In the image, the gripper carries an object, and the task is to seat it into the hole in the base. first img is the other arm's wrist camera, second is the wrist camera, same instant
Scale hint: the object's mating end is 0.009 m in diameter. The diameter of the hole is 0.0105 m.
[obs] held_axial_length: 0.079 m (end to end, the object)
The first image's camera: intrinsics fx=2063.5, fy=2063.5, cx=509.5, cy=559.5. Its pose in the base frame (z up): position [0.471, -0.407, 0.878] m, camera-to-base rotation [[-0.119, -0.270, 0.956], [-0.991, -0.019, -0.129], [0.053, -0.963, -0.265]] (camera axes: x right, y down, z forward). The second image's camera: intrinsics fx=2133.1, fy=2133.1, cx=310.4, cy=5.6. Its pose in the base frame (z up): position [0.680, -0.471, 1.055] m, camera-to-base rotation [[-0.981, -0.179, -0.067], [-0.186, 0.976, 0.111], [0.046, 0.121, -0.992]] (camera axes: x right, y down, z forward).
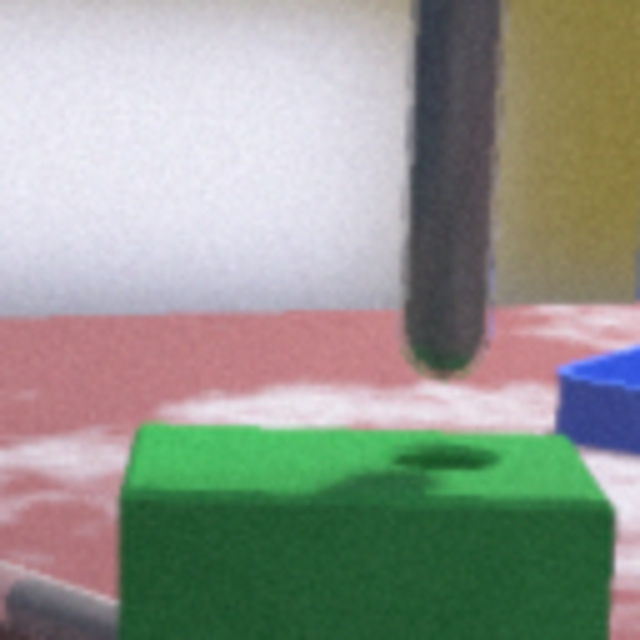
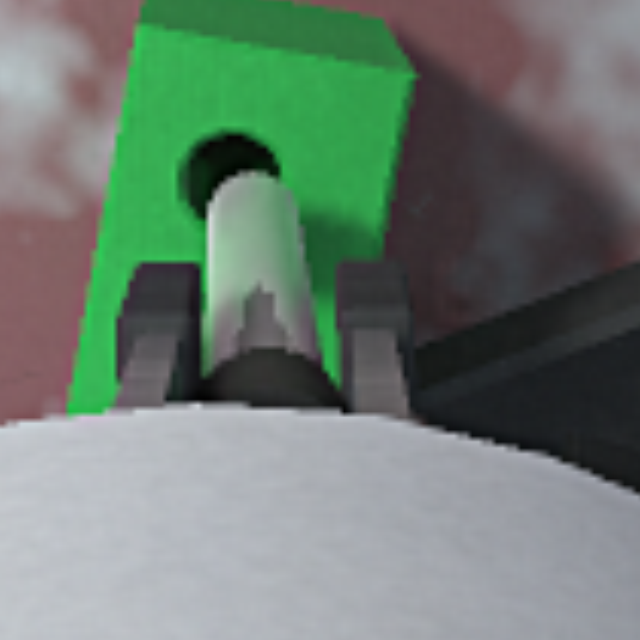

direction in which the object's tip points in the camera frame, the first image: [-0.05, 0.96, 0.26]
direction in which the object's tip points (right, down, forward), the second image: [-0.04, -0.12, 0.99]
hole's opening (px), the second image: (233, 184)
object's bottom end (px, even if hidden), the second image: (252, 207)
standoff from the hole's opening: 8.0 mm
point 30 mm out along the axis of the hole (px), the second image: (236, 251)
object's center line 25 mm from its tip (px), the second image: (256, 267)
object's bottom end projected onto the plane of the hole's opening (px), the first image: (439, 461)
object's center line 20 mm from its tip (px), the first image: (451, 170)
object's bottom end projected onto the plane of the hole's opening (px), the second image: (251, 191)

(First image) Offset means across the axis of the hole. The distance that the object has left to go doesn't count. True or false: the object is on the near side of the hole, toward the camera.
True

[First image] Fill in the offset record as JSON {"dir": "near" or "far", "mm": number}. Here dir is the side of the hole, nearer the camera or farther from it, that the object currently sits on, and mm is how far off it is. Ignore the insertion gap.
{"dir": "near", "mm": 2.0}
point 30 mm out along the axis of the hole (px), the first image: (455, 147)
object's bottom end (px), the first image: (442, 379)
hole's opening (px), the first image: (441, 456)
